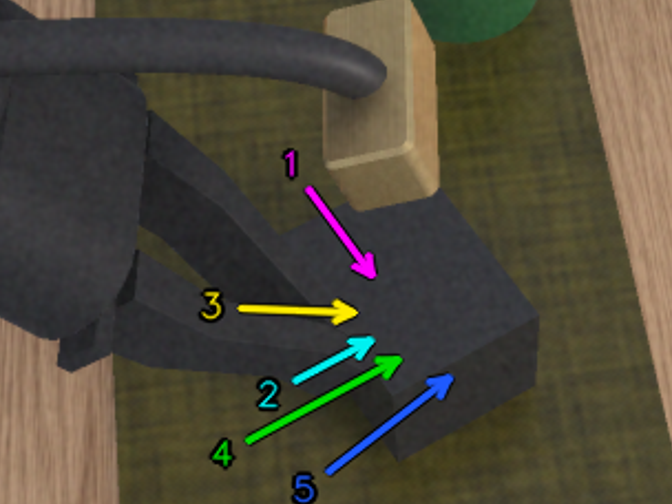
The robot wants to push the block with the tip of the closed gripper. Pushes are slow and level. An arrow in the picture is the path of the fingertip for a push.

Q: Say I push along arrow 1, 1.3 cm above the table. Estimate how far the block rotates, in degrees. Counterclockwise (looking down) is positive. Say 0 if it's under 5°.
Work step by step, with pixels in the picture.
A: The push goes from (309, 189) to (372, 275).
In the picture, it goes mostly down.
The center of mass is at (409, 312). Projected to the push's height, it's at (411, 329).
The push's line passes through the center of mass.
Pushing down, through the center of mass, slides it with almost no turn.
Answer: 0
